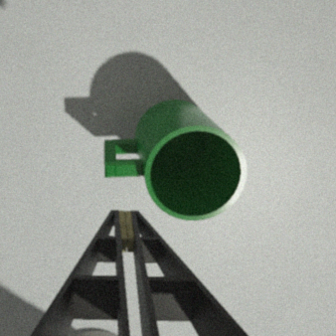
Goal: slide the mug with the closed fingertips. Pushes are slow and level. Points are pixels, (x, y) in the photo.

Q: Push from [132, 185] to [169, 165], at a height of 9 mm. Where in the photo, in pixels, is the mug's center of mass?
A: [173, 151]

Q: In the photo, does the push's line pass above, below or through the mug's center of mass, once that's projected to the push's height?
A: Below it

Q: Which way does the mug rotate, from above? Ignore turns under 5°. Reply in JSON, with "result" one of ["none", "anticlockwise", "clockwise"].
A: {"result": "anticlockwise"}
